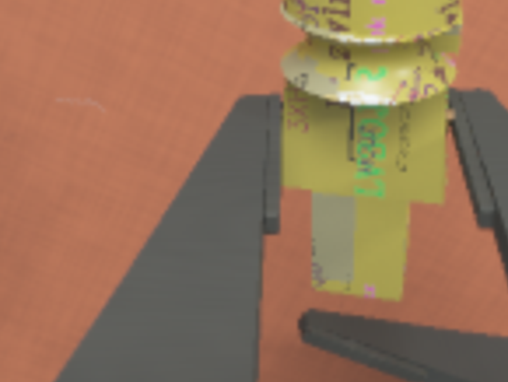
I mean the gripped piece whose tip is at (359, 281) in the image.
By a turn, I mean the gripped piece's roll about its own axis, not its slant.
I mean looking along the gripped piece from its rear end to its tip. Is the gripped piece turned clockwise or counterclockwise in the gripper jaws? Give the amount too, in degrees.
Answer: clockwise, 12°
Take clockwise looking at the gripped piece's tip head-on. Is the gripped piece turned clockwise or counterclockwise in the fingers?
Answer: counterclockwise
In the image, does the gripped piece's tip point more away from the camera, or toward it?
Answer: away
